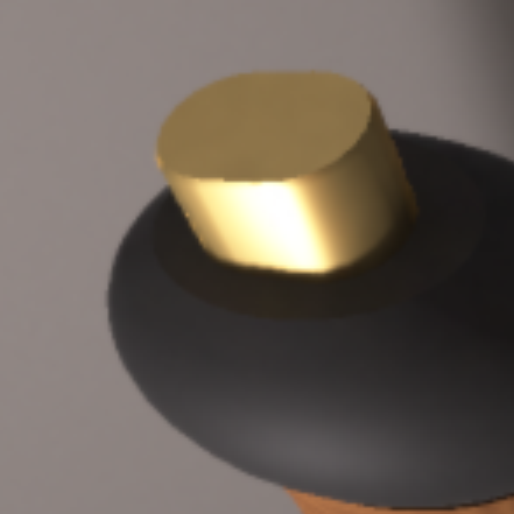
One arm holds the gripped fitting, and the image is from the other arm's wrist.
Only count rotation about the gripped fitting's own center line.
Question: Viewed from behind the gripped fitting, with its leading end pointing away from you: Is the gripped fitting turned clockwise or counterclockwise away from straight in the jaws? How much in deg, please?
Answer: Counterclockwise, 25°
